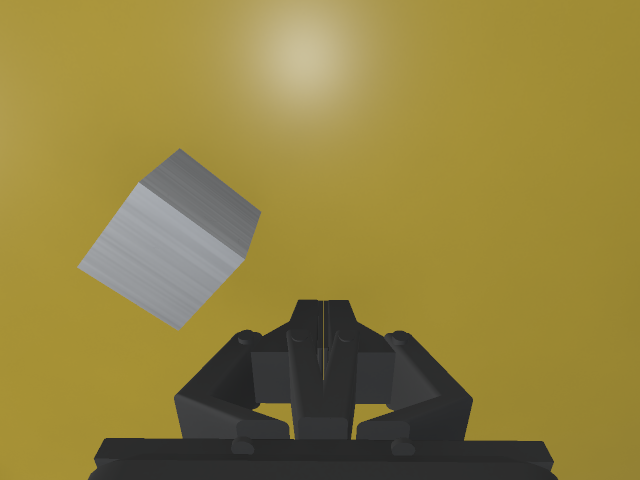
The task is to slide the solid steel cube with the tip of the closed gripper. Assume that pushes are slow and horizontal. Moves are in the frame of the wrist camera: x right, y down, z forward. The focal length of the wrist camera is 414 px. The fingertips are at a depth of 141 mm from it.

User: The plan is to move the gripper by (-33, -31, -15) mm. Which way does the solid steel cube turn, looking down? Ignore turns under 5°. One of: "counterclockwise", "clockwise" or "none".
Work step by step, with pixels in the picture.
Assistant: The push goes from (323, 323) to (213, 232).
In the picture, it goes mostly left.
The center of mass is at (179, 236).
The push's line passes above the center of mass.
Pushing left, above the center of mass, turns it counterclockwise.
Answer: counterclockwise

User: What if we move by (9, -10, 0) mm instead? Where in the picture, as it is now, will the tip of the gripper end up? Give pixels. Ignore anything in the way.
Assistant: (350, 295)

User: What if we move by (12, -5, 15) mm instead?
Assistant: (354, 302)

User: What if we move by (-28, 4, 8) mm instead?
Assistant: (245, 331)

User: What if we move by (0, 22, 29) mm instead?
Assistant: (322, 362)

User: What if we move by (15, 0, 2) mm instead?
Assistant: (367, 322)
